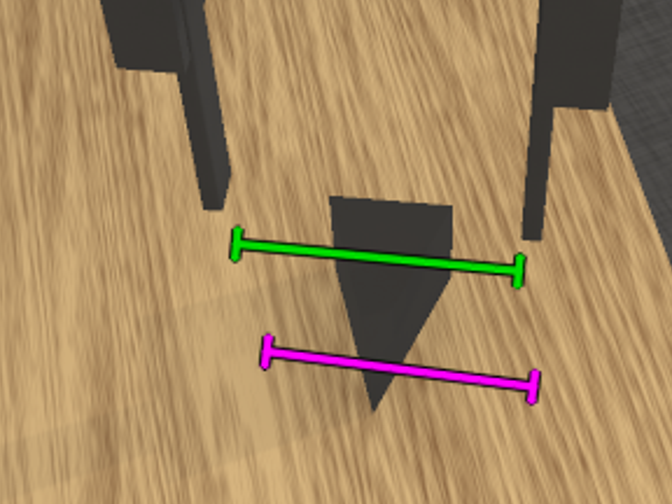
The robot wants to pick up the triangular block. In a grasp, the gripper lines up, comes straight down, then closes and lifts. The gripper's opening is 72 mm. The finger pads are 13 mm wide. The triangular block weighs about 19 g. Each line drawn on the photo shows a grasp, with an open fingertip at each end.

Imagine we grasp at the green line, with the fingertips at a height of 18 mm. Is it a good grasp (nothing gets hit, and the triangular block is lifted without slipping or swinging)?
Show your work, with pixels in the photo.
Open fingertips: [236, 243] and [518, 271]
Way in: clear.
The fingers overlap it by 14 mm from their tips.
Width at the pads: 28 mm
Once gripped, the pads press on it about 20° from head-on.
Weight: about 19 g
Center of mass: [385, 283], 7 mm horizontally from the middle of where it's gripped
The pads can hold that.
Answer: Yes.
